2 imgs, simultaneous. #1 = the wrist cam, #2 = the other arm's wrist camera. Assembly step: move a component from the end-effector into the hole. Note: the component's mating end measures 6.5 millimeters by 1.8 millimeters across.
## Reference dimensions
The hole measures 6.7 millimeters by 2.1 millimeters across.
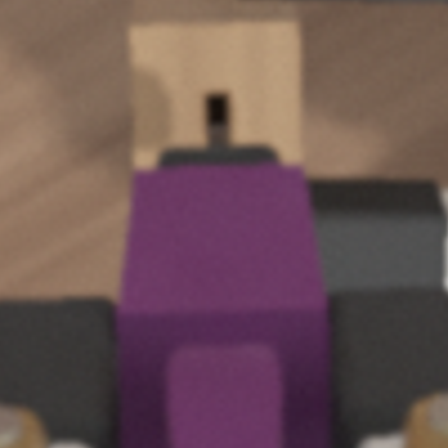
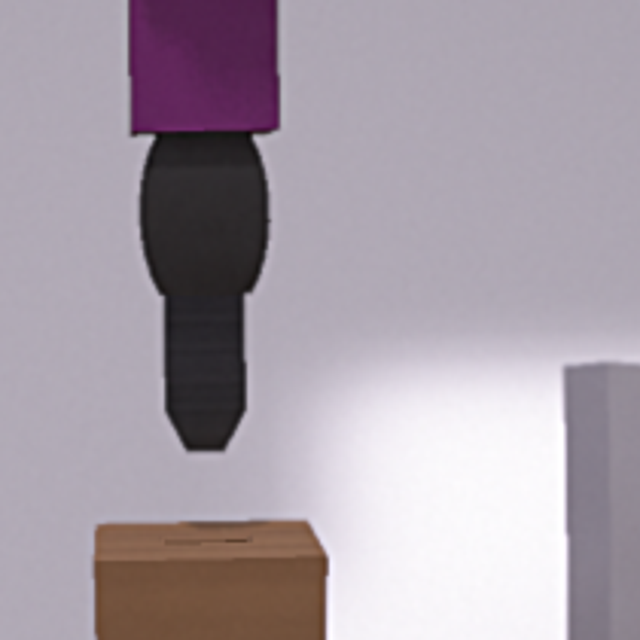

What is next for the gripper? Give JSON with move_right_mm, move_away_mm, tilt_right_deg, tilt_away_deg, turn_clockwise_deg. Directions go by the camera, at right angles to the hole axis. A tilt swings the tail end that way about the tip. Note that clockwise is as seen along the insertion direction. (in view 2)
{"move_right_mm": 0.0, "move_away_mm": 0.0, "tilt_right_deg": 0, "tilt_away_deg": 0, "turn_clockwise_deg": 0}

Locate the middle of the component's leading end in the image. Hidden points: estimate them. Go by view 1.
(218, 155)

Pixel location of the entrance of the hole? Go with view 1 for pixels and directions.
(217, 134)

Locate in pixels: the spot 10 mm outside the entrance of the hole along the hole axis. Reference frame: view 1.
(218, 164)

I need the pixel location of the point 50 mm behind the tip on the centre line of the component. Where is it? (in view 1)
(223, 368)

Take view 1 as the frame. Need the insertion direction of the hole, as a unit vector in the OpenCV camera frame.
[0.02, -0.18, 0.98]

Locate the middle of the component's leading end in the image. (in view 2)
(205, 451)

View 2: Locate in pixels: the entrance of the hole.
(206, 539)

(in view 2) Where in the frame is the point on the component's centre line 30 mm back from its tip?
(200, 74)

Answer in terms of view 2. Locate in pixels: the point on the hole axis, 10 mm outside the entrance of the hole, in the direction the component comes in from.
(205, 417)

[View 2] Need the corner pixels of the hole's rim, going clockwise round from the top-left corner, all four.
(164, 537), (246, 535), (248, 541), (165, 543)

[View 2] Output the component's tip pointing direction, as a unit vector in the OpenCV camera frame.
[0.01, 0.98, 0.18]

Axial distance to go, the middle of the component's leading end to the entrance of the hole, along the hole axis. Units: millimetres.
7 mm

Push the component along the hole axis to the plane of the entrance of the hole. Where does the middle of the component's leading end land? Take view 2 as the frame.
(206, 539)

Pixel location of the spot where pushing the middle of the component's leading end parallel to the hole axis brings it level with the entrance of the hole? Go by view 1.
(217, 134)
